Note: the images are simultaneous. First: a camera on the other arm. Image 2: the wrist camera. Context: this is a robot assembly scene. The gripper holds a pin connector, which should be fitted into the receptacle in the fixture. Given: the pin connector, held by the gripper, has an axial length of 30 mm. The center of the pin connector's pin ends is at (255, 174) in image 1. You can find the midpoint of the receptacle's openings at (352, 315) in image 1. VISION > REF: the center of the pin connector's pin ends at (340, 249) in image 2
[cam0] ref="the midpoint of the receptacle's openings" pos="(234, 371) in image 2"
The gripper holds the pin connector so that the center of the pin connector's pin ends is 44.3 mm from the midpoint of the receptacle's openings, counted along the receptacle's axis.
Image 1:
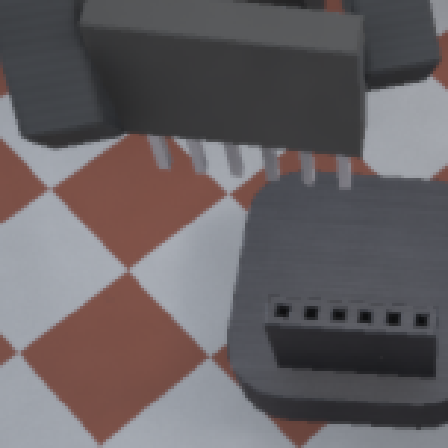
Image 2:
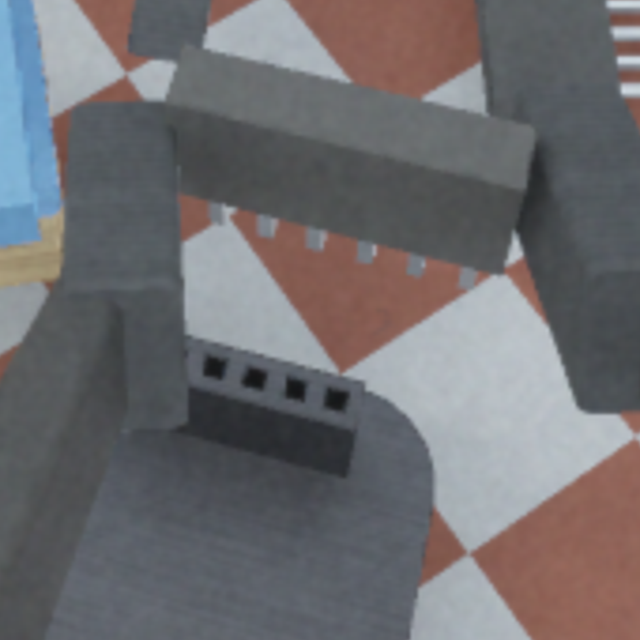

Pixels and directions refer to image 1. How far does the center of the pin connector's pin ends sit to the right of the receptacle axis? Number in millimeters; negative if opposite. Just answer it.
-10.4
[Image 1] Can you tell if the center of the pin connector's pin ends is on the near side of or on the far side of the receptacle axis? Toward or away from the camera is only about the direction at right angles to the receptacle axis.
Far side
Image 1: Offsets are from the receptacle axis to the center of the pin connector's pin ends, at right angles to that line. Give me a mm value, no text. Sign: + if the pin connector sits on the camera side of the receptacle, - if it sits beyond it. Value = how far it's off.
-3.1
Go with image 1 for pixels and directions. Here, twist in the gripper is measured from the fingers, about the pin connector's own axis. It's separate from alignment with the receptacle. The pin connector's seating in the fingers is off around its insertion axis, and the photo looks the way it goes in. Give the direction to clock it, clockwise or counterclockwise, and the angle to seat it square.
counterclockwise, 19°
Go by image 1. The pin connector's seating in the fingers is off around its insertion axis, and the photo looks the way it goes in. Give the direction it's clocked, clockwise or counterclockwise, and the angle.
clockwise, 19°
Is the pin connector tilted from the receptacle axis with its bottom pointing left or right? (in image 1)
Left
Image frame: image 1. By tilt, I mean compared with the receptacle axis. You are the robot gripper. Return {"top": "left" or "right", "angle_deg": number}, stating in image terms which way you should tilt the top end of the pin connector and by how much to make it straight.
{"top": "left", "angle_deg": 2}
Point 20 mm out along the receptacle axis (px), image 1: (344, 262)
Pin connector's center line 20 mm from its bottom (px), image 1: (235, 79)
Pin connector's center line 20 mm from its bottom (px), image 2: (345, 164)
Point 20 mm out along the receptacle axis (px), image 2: (235, 311)
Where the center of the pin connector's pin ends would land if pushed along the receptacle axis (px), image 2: (321, 394)
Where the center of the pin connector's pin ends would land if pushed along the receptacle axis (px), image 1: (293, 311)
